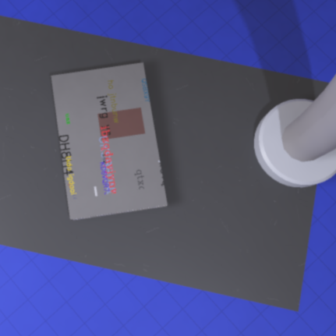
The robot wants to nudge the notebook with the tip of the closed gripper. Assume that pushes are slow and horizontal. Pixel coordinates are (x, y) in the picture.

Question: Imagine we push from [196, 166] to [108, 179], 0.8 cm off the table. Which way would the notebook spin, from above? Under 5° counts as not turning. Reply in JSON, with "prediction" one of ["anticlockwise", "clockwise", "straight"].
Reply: {"prediction": "clockwise"}
